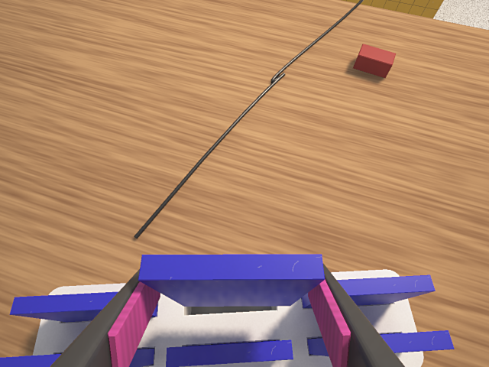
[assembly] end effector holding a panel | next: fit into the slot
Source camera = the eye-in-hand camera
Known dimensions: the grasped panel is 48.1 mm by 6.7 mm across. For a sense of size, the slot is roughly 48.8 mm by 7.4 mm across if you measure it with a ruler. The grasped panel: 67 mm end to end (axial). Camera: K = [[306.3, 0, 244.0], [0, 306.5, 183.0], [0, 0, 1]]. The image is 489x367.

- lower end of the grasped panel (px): (237, 298)
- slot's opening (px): (230, 305)
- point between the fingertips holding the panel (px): (234, 279)
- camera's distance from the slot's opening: 17.5 cm
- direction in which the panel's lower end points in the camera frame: [0.00, 0.46, 0.89]

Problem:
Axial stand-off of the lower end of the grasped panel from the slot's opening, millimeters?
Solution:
Can't tell exactly when looking along the axis: probably 15 to 33 mm. A look from the side would help.
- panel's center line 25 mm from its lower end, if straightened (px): (236, 289)
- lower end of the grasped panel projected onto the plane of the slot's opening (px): (237, 304)

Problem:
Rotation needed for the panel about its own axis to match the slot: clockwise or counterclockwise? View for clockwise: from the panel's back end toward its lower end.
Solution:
counterclockwise

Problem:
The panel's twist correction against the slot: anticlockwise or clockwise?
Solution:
The twist correction is anticlockwise.

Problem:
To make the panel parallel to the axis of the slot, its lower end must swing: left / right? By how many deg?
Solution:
1 degree left
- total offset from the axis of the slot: 4 mm
